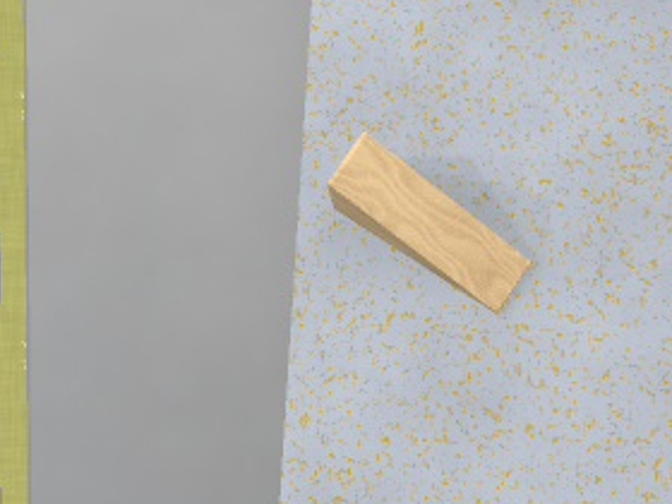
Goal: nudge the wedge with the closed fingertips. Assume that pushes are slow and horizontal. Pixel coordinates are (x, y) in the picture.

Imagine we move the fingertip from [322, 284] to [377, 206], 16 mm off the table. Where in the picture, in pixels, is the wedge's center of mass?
[407, 212]

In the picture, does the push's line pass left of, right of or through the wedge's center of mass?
Left of it

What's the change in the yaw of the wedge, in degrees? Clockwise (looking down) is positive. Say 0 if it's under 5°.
15
